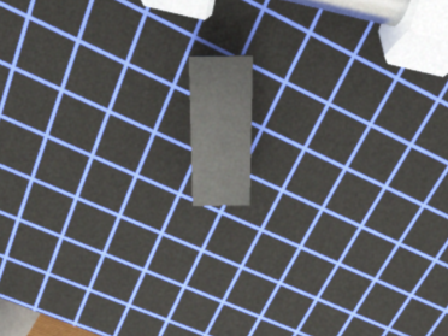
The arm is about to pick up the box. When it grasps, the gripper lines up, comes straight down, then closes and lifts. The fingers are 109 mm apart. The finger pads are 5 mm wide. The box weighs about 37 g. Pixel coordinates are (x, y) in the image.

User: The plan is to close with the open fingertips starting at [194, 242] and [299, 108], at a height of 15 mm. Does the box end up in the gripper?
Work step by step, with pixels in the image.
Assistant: Way in: clear.
The fingers overlap it by 44 mm from their tips.
They only catch its edge, so the first finger pushes it aside.
Answer: No.
